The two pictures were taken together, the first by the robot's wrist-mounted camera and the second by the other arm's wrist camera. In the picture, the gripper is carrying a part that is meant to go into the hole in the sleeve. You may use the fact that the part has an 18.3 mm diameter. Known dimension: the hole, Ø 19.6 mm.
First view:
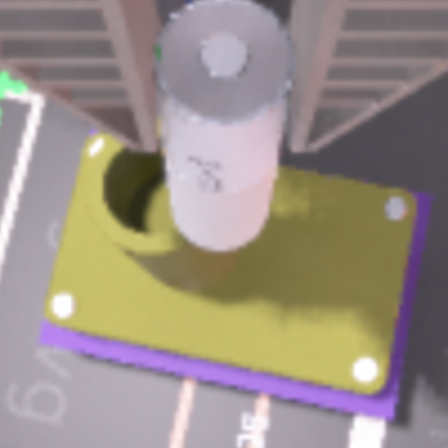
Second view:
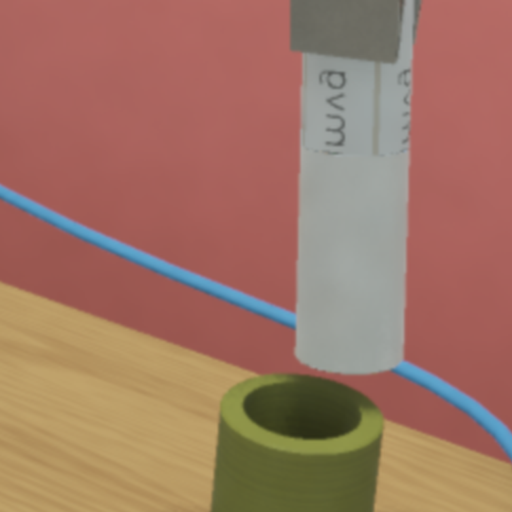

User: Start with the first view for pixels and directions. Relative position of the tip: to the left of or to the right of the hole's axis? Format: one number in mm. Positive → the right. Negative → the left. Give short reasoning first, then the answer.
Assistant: Tip at [220, 203], hole at [151, 185]
Gap along the axis ≈ 4.2 mm
Pushed straight in, it lands at [221, 208]
Its miss has a component of 70.3 px to the right
Scale that way ≈ 5.13 px/mm
Offset = 70.3 / 5.13 = 13.7 mm
Answer: 13.7

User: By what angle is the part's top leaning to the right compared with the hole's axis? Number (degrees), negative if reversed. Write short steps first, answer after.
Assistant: Tip at [220, 203]
50 mm back along its center line: [223, 103]
If it were straight, that would be at [190, 134]
The difference has a component of 32.0 px to the right
At about 7.04 px/mm, that's 32.0 / 7.04 = 4.5 mm
Its top leans asin(4.5 / 50) = 5° that way, so its tip points to the left
Answer: 5

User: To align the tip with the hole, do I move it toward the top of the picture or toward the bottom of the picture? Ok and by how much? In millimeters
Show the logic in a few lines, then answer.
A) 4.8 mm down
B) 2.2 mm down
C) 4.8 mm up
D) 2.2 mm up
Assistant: Tip at [220, 203], hole at [151, 185]
Gap along the axis ≈ 4.2 mm
Pushed straight in, it lands at [221, 208]
Its miss has a component of 24.2 px toward the bottom of the picture
Scale that way ≈ 5.06 px/mm
Offset = 24.2 / 5.06 = 4.8 mm
Answer: C

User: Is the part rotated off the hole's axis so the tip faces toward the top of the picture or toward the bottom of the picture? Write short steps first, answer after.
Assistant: Tip at [220, 203]
50 mm back along its center line: [223, 103]
If it were straight, that would be at [190, 134]
The difference has a component of 31.8 px toward the top of the picture
At about 6.81 px/mm, that's 31.8 / 6.81 = 4.7 mm
Its top leans asin(4.7 / 50) = 5° that way, so its tip points toward the bottom of the picture
Answer: down

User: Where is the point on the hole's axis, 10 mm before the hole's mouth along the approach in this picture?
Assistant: [143, 173]

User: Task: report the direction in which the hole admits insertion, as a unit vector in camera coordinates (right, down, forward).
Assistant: [0.08, 0.22, 0.97]

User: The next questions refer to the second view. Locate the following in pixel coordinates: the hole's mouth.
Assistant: [302, 410]

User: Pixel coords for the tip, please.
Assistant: [349, 357]

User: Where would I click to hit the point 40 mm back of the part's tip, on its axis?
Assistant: [355, 125]

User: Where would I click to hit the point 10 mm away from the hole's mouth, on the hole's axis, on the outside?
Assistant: [308, 353]

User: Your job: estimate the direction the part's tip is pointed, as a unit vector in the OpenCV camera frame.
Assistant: [-0.02, 1.00, 0.08]

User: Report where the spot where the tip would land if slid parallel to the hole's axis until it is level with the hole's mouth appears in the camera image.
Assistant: [346, 380]

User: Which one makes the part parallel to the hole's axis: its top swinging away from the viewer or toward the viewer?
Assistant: toward

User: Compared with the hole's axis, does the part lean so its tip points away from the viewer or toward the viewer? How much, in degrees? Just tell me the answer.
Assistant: toward, 6°
